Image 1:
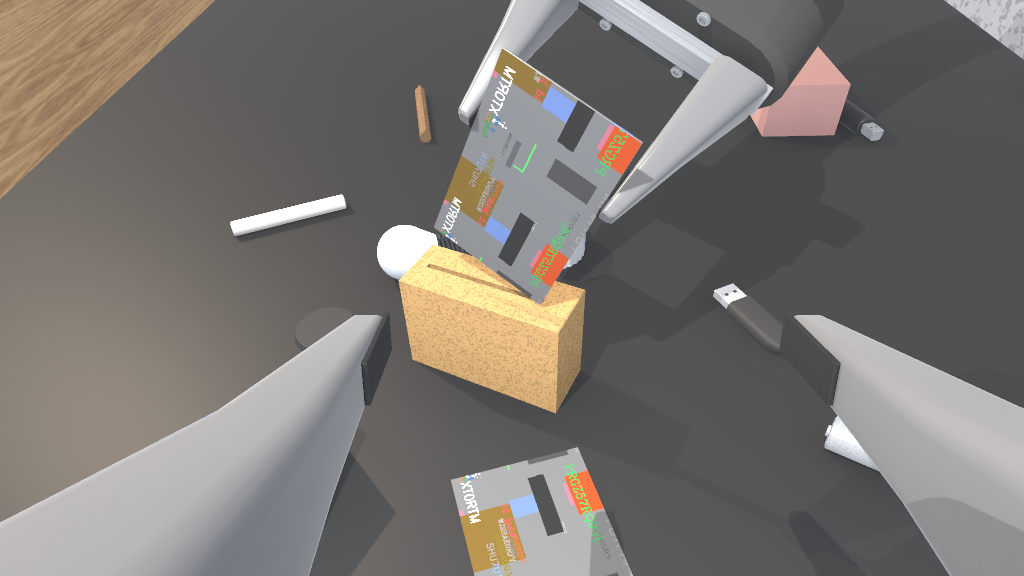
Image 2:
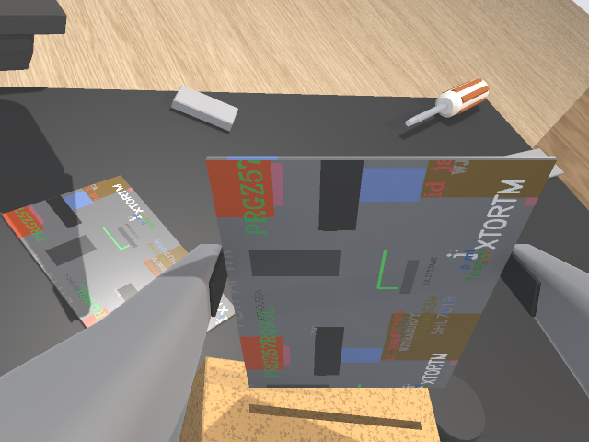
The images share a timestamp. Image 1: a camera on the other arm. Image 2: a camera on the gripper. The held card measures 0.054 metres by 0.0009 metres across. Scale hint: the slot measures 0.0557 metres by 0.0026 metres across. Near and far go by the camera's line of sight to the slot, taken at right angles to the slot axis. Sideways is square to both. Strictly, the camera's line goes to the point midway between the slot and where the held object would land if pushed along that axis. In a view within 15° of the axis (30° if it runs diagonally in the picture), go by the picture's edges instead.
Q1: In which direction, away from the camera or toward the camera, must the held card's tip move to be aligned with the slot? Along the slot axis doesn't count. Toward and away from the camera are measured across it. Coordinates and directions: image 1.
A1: away
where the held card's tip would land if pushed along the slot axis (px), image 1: [488, 289]
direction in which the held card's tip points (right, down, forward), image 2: [0.00, 0.64, 0.76]
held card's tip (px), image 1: [486, 265]
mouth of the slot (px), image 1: [483, 282]
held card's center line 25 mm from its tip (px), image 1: [507, 224]
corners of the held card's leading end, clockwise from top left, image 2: [254, 385], [439, 385], [439, 388], [254, 388]
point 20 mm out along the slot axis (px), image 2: [372, 388]
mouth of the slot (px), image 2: [340, 417]
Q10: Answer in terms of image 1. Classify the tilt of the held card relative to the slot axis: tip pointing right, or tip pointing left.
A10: left
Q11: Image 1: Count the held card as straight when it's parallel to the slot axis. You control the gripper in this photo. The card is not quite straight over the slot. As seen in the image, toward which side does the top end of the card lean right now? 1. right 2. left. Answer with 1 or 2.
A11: 1
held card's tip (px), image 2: [346, 386]
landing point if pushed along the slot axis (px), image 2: [327, 405]
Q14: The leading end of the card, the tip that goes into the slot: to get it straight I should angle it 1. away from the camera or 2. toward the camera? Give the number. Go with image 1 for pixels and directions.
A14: 2
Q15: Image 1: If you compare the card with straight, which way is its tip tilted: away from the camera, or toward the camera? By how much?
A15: Away from the camera, 11 degrees
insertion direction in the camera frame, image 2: [-0.39, 0.63, 0.67]
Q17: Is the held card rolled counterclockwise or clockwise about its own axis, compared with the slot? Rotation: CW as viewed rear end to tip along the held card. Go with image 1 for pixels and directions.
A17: clockwise
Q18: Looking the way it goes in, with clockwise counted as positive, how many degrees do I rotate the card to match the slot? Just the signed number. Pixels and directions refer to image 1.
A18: -4
